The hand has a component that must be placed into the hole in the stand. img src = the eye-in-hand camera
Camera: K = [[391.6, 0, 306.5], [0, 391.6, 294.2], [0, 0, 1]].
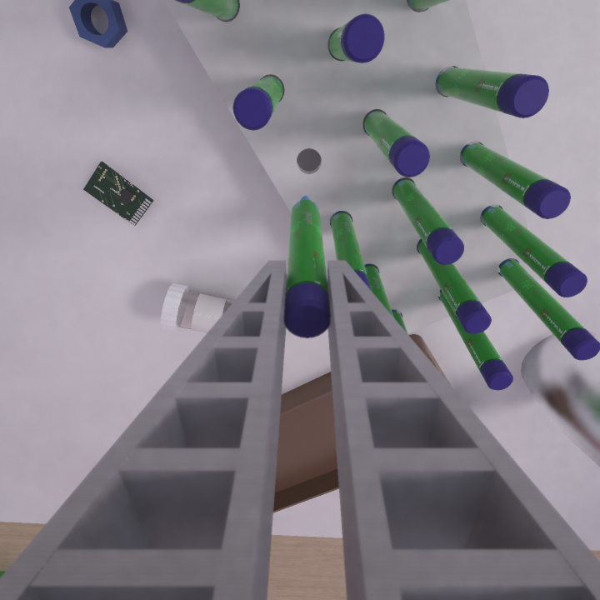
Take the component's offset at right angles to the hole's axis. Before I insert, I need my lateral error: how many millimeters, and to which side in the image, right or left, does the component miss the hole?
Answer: 1.9 mm, left

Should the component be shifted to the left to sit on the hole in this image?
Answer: No

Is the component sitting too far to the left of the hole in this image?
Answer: Yes

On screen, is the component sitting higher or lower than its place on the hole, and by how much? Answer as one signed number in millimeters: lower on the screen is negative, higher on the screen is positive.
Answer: -7.9 mm

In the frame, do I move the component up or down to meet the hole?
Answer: up

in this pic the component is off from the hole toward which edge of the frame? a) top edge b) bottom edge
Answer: b
